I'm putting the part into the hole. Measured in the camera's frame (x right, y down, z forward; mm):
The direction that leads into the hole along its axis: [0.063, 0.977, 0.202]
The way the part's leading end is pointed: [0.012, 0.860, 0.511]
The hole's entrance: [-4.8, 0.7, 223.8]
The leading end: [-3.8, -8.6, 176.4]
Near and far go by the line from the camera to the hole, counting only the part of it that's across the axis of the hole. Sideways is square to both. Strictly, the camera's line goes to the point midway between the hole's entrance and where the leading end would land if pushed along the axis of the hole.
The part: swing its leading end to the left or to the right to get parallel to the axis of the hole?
right
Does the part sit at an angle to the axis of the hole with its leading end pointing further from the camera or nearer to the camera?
further
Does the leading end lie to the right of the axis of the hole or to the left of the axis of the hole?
right
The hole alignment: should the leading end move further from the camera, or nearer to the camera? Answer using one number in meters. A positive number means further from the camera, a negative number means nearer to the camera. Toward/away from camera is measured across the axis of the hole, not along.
0.0445
